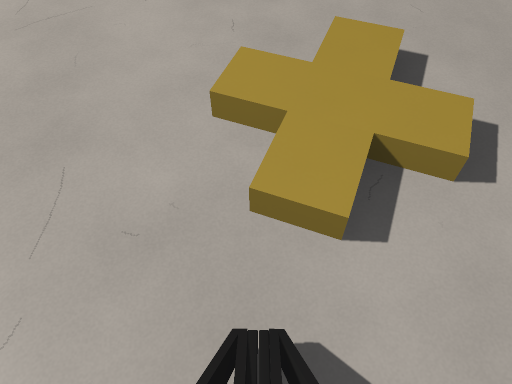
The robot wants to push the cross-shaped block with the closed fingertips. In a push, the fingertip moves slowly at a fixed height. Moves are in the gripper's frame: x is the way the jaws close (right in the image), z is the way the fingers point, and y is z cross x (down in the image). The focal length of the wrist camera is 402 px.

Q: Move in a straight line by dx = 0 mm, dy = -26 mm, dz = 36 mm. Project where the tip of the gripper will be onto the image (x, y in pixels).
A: (260, 175)

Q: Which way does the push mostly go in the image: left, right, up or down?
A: up

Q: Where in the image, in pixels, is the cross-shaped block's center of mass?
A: (337, 107)

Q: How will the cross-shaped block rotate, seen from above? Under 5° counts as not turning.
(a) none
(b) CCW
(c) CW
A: c
